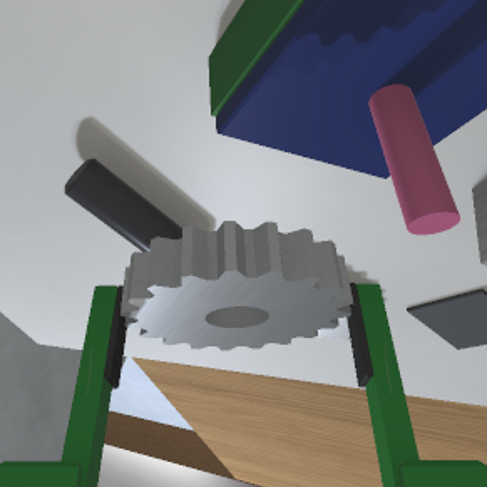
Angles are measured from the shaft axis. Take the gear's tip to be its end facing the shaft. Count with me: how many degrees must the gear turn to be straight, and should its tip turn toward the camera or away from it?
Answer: 3 degrees, toward the camera.
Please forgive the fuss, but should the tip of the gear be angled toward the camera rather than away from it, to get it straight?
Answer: Yes
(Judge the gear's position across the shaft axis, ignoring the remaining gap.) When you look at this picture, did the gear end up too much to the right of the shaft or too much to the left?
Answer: left
